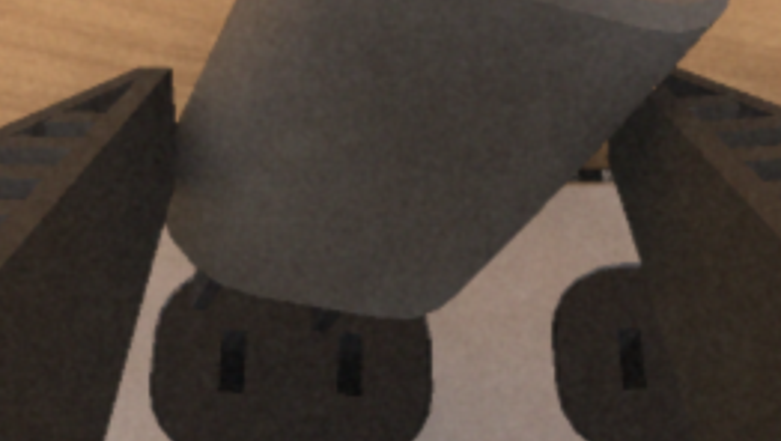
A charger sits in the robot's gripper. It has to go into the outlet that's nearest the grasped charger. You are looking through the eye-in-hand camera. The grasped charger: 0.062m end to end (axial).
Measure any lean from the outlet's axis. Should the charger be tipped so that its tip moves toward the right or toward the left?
Its tip should move toward the right.
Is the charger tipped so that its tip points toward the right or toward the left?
Its tip points toward the left.
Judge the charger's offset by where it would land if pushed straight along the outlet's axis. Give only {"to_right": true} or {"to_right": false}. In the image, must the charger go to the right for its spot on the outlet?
{"to_right": true}
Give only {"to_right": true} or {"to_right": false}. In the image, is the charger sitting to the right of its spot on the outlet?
{"to_right": false}
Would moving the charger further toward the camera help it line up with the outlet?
Yes
